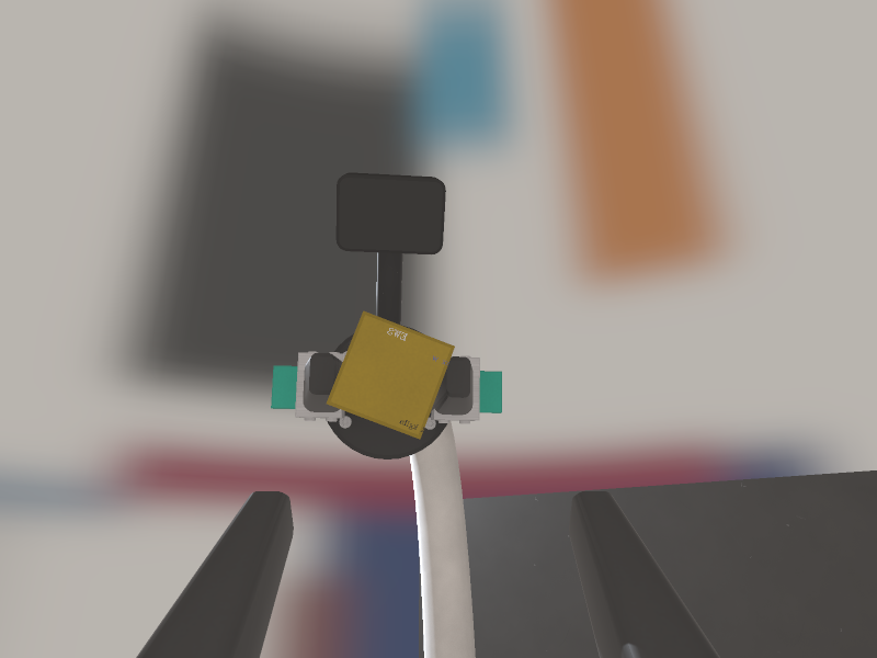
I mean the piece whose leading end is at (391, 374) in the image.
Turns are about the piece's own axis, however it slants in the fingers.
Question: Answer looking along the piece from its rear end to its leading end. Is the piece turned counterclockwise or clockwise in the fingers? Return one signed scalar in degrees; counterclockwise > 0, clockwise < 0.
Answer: +20
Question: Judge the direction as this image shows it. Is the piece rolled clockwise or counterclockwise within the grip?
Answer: clockwise
